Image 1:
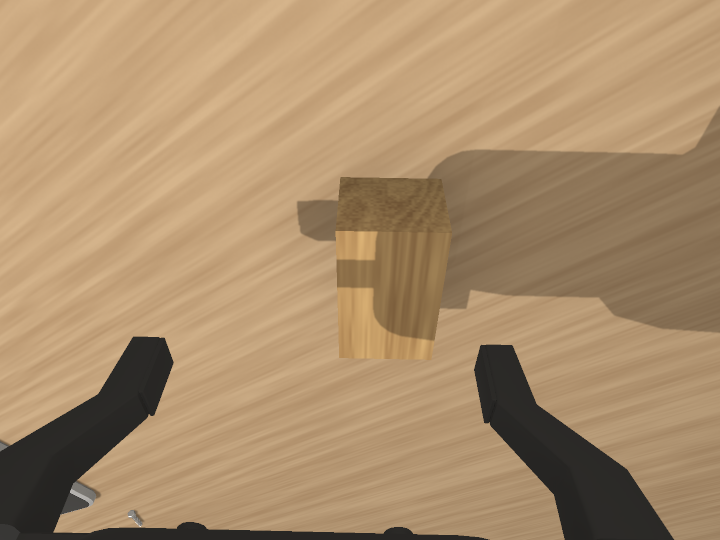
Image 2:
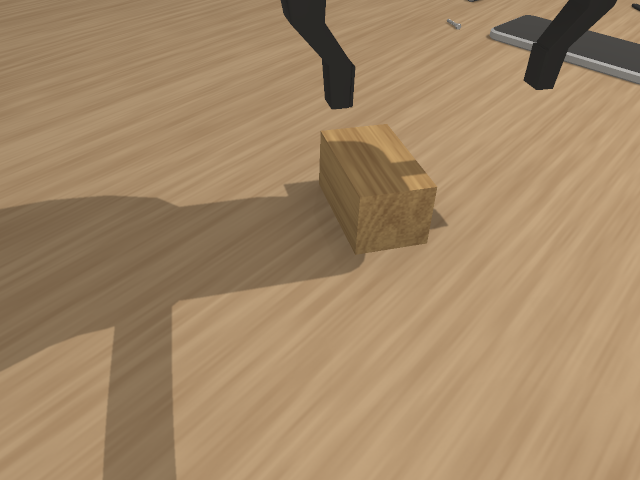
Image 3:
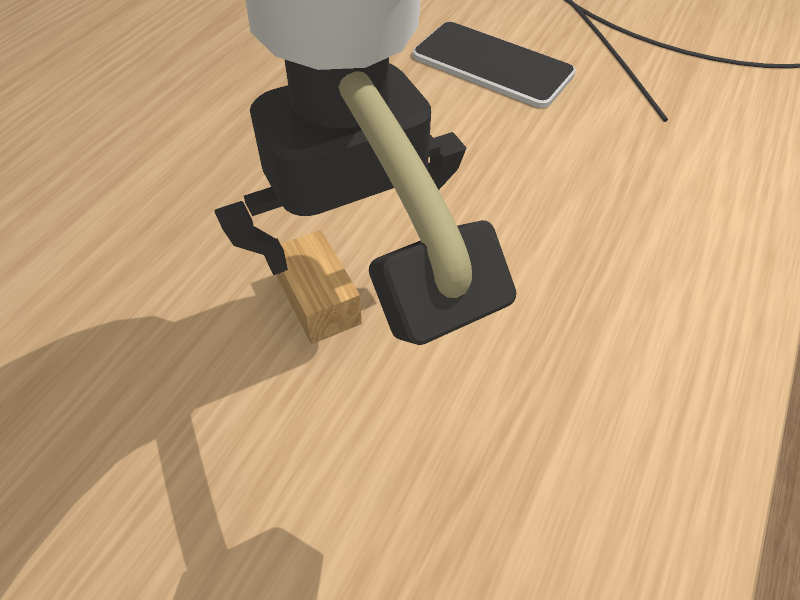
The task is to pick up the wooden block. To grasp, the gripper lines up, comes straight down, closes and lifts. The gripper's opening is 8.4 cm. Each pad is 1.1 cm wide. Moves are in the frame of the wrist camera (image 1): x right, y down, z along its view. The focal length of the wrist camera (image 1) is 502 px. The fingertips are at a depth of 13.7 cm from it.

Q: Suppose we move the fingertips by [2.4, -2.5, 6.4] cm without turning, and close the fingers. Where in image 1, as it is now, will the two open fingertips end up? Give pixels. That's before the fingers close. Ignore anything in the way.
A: [290, 261] and [500, 266]

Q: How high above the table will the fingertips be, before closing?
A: 0.6 cm

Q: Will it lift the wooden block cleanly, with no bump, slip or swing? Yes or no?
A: Yes
